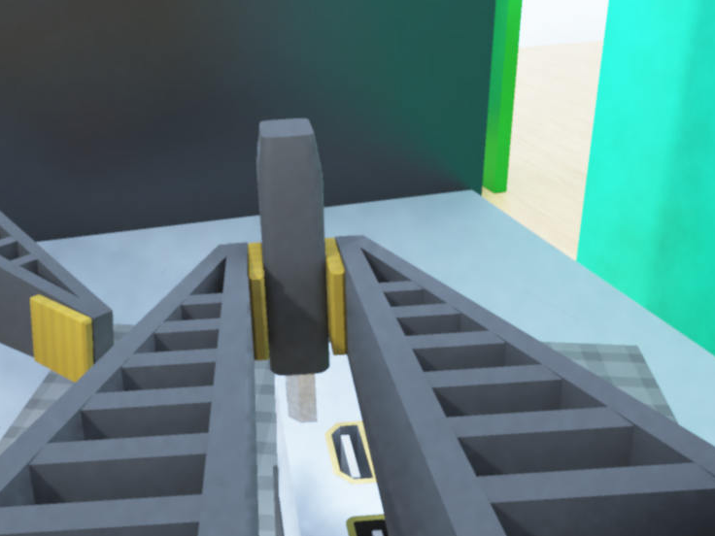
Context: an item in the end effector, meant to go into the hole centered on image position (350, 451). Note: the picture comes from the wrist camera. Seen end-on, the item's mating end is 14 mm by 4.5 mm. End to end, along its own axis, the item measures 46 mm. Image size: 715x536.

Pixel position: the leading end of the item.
(300, 401)

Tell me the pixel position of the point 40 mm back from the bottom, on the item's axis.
(287, 164)

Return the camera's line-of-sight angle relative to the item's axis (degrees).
60 deg

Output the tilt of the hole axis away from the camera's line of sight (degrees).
53 deg

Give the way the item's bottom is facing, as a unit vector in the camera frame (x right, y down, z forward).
[0.06, 0.95, 0.32]

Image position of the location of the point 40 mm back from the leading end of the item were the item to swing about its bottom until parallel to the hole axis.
(295, 169)

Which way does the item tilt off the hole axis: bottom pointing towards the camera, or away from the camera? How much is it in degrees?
Towards, 4 deg

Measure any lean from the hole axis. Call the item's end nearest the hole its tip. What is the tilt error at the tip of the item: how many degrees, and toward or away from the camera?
4° toward the camera

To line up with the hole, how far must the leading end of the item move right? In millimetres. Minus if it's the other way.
8.2

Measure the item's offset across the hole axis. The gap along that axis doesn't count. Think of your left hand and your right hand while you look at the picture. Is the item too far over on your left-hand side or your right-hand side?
It's too far over on the left-hand side.

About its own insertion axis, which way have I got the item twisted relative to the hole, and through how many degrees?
Clockwise, through 3 degrees.

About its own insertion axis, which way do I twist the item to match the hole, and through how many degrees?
Counterclockwise, through 3 degrees.

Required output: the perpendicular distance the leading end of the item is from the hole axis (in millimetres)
8.2 mm
